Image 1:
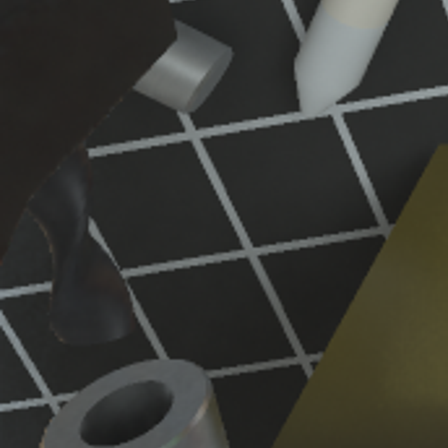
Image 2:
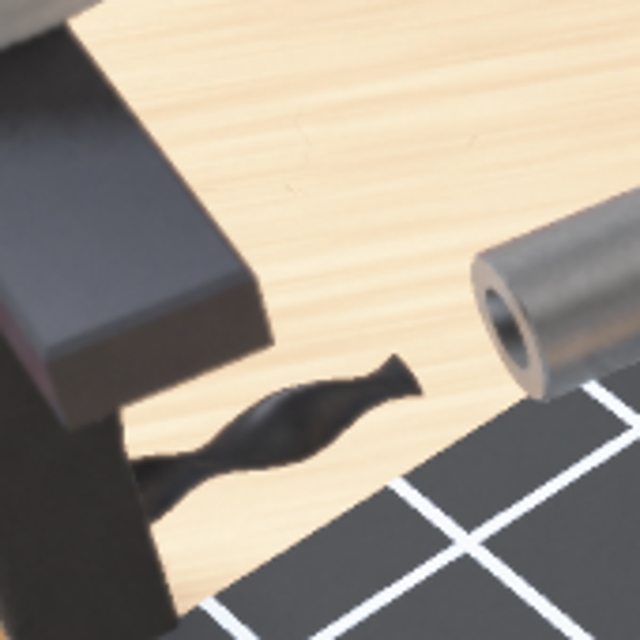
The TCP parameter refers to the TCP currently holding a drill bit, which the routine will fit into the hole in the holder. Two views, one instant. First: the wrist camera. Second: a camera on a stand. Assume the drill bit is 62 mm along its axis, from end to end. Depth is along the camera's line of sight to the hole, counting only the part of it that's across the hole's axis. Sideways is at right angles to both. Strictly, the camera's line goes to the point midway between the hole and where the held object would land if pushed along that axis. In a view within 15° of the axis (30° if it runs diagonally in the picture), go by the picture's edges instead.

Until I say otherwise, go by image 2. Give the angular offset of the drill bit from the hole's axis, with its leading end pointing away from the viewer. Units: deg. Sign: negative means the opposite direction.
0

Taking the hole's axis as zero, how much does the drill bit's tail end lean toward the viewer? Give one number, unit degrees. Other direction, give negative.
0
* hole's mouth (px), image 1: (127, 412)
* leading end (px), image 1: (98, 333)
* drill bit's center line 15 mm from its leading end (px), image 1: (55, 198)
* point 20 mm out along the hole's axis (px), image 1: (73, 243)
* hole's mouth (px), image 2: (507, 329)
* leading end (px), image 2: (408, 375)
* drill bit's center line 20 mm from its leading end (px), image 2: (193, 468)
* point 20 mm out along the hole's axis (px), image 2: (297, 418)
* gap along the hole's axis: 9.8 mm
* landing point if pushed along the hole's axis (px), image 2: (509, 331)
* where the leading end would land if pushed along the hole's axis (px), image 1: (123, 412)
